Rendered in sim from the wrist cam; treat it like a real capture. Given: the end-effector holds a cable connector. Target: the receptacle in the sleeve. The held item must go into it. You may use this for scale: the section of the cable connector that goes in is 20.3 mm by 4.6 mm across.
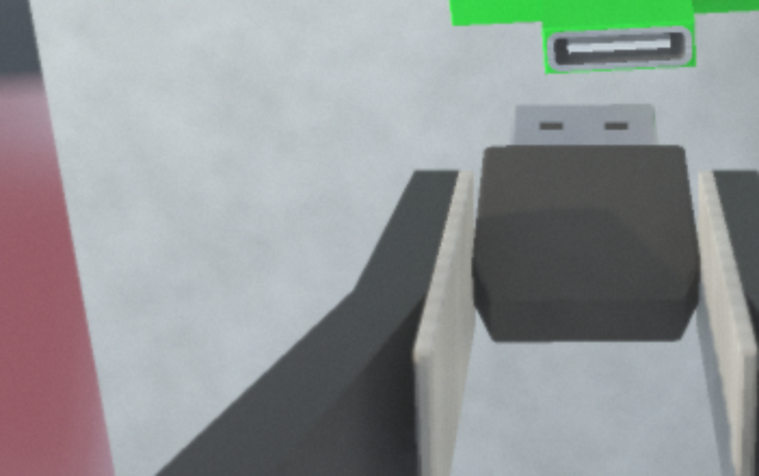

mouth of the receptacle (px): [619, 48]
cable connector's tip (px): [583, 116]
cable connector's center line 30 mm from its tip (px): [586, 264]
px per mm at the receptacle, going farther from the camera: 5.5
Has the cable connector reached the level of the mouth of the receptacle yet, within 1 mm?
no
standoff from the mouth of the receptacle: 18.8 mm
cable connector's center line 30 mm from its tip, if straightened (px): [585, 257]
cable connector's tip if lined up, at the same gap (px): [624, 115]
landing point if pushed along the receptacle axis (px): [582, 50]
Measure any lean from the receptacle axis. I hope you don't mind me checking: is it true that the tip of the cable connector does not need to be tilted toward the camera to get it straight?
Yes
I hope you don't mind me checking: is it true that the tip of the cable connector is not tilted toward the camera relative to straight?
No
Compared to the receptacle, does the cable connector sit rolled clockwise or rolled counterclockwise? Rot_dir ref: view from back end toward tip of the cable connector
clockwise
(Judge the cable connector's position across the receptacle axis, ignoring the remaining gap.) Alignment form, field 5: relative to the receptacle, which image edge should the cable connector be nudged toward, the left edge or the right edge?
Right edge
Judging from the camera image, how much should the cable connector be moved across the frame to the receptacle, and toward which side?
5.9 mm toward the right
